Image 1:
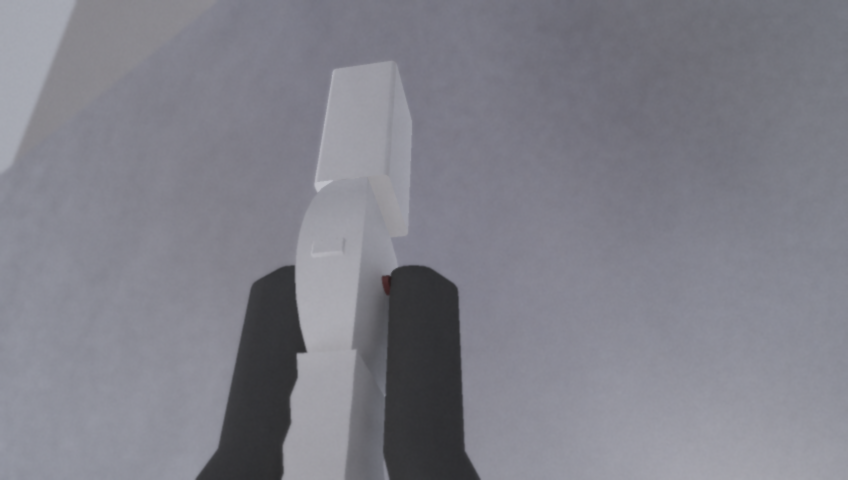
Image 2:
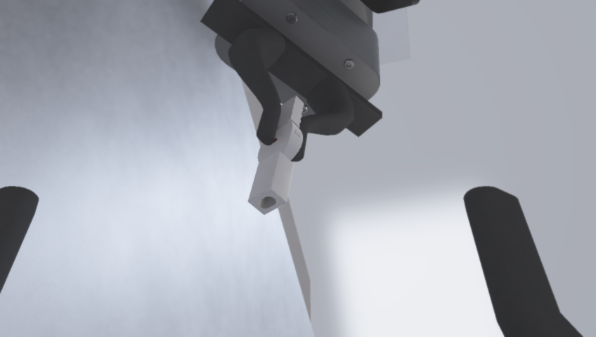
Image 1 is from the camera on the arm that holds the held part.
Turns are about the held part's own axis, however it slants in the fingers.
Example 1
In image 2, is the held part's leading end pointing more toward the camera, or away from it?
toward
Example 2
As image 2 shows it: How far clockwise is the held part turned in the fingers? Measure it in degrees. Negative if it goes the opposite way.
10
